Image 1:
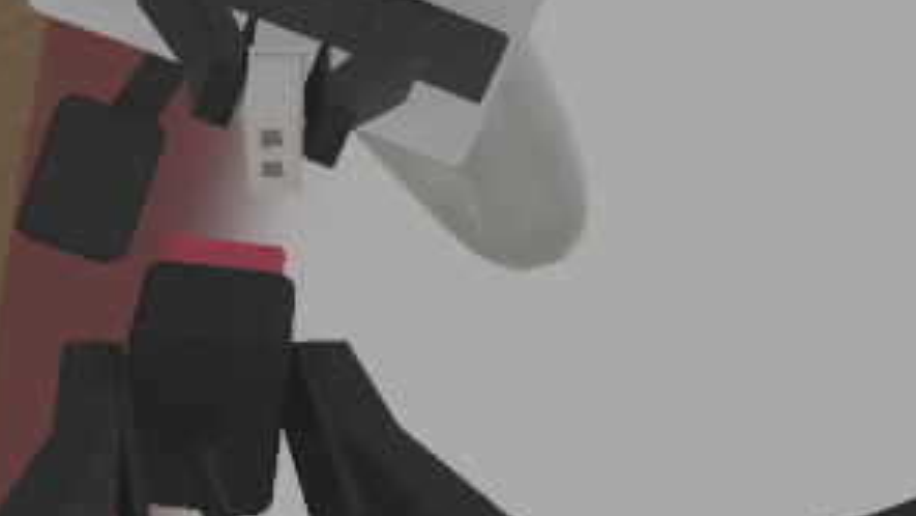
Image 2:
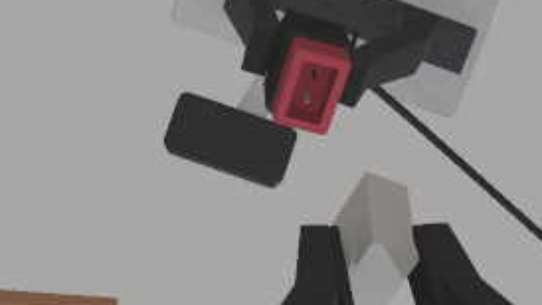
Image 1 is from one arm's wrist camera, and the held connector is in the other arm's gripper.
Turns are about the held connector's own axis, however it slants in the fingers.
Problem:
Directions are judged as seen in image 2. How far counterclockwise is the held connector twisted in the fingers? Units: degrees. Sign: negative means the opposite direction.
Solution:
-23

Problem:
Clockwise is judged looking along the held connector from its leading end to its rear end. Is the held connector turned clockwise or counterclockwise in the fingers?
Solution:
Counterclockwise

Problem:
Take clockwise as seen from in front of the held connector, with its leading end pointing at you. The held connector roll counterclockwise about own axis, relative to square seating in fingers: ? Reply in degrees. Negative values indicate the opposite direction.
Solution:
23

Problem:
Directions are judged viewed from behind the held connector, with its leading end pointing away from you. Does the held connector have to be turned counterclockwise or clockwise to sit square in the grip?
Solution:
Counterclockwise
